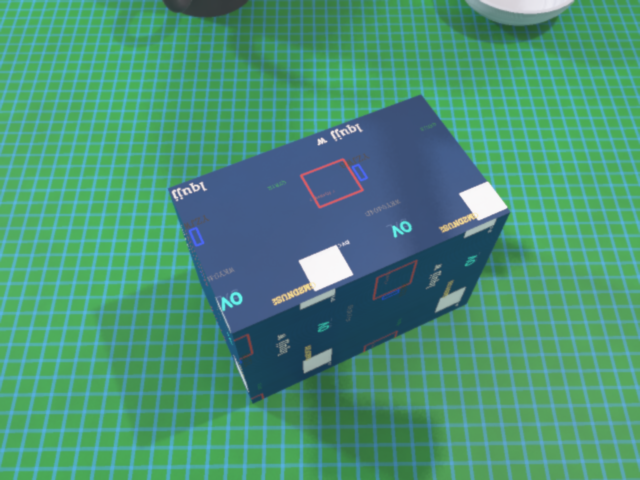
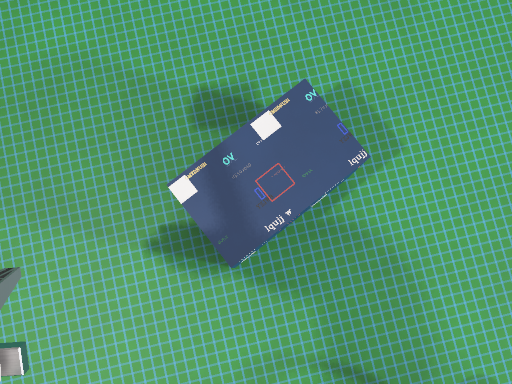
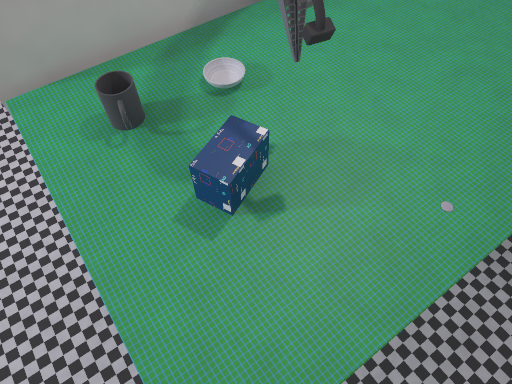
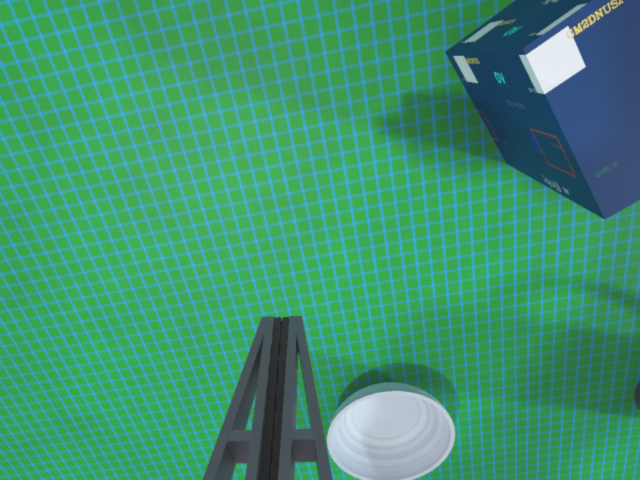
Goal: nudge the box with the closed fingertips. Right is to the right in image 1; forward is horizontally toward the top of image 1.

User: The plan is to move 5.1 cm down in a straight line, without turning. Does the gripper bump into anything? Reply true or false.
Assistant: false
